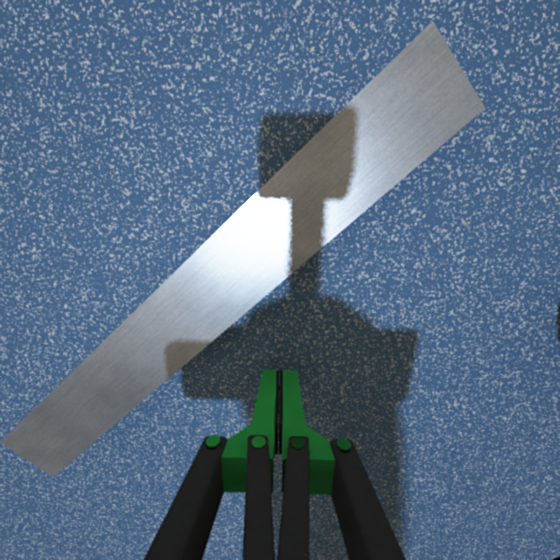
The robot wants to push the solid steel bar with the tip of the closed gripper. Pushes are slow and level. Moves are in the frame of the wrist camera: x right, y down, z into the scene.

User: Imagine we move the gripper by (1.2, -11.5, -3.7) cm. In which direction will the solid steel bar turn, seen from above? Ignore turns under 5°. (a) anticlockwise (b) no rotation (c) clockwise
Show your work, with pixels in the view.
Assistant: The push goes from (279, 383) to (313, 99).
In the view, it goes mostly up.
The center of mass is at (197, 303).
The push's line passes right of the center of mass.
Pushing up, right of the center of mass, turns it counterclockwise.
Answer: a

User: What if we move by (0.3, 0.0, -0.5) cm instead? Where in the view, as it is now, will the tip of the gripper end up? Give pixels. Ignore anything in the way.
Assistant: (286, 387)
